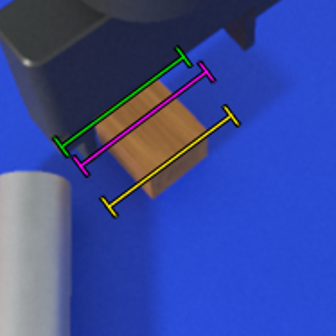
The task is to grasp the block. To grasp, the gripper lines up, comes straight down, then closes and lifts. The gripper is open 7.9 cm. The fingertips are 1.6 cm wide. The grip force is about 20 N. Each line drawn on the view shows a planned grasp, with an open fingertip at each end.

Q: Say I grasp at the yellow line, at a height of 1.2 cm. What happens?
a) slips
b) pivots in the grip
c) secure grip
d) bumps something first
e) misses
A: c
